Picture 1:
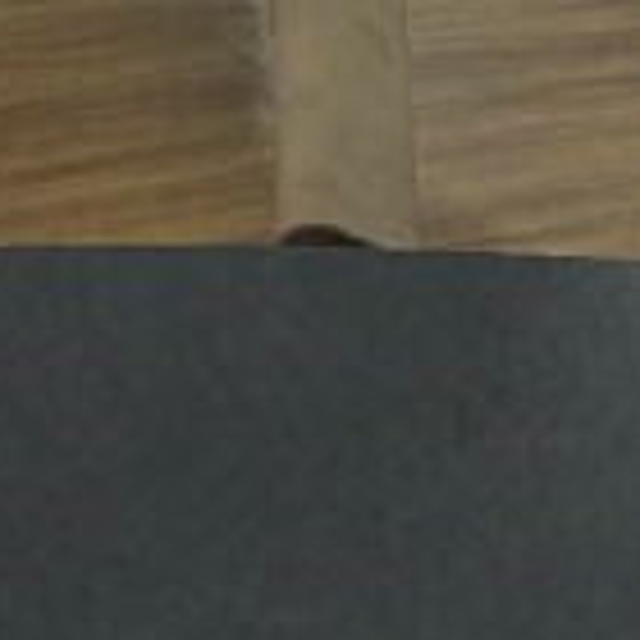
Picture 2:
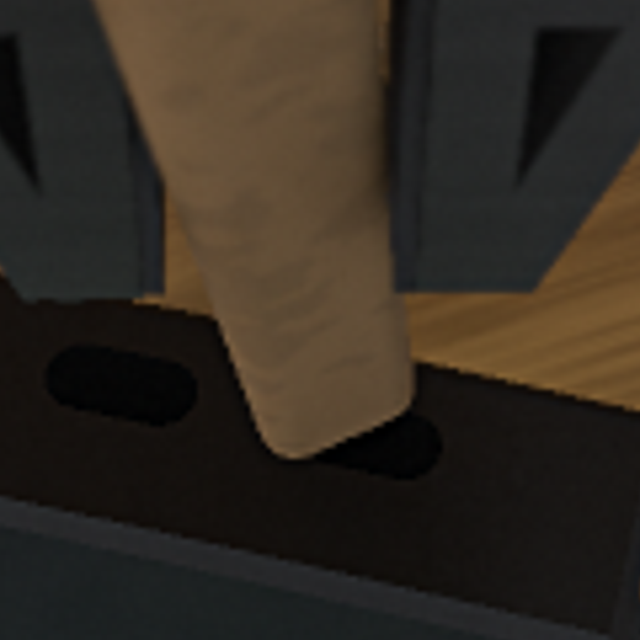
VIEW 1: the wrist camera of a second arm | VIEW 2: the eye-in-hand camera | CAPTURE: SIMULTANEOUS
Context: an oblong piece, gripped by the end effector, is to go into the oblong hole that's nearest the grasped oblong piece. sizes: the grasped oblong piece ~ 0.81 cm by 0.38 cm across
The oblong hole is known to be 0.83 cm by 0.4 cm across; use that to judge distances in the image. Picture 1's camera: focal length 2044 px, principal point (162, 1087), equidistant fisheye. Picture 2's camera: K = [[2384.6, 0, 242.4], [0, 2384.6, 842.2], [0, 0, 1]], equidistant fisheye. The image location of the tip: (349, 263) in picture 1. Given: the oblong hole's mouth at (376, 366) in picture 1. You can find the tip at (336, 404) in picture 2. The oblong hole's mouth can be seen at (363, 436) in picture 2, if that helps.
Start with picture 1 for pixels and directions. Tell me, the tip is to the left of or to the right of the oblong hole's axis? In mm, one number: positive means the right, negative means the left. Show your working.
Tip at (349, 263), oblong hole at (376, 366)
Gap along the axis ≈ 5.7 mm
Pushed straight in, it lands at (356, 346)
Its miss has a component of 18.5 px to the left
Scale that way ≈ 21.35 px/mm
Offset = 18.5 / 21.35 = 0.9 mm
So: -0.9
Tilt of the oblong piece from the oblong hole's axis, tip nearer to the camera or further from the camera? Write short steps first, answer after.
Tip at (349, 263)
10 mm back along its center line: (344, 101)
If it were straight, that would be at (338, 131)
The difference has a component of 32.5 px nearer to the camera
At about 14.51 px/mm, that's 32.5 / 14.51 = 2.2 mm
Its back end leans asin(2.2 / 10) = 13° that way, so its tip points further from the camera
So: Further
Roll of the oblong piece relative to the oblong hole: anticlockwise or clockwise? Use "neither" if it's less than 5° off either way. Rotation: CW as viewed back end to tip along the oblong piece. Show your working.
Across its tip, its midline runs from (286, 234) to (409, 291)
Matched to the oblong hole, that would run from (266, 261) to (431, 266)
So it's rolled about 38° anticlockwise
So: Anticlockwise
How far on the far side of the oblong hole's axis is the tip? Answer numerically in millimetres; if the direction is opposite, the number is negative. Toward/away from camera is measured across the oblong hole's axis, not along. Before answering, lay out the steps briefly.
Picture 1: tip at (349, 263), oblong hole at (376, 366)
Picture 2: tip at (336, 404), oblong hole at (363, 436)
Let g be the gap along the axis, d the offset away from picture 1's camera, and s the offset to the right in picture 1
s ≈ -0.9 mm
In picture 1 it looks 5.1 mm out along the axis: 0.74 g - 0.68 d = 5.1
In picture 2 it looks 1.6 mm out along the axis: 0.44 g + 0.83 d - 0.34 s = 1.6
Solving: g = 5.6 mm, d = -1.4 mm
So: -1.4
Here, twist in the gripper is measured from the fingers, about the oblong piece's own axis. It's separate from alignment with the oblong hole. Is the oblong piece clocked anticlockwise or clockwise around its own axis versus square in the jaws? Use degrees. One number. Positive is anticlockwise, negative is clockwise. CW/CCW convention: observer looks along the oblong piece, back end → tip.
23
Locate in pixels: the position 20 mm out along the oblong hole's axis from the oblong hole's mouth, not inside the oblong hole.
(352, 98)
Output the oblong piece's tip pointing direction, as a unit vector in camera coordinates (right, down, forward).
[-0.01, 0.99, -0.16]
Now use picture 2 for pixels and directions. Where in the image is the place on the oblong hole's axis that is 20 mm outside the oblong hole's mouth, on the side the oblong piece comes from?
(362, 238)
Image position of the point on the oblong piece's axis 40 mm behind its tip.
(268, 115)
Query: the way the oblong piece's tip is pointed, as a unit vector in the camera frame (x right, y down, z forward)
[0.09, 0.06, 0.99]
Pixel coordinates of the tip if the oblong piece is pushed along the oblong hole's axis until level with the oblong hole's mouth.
(337, 454)
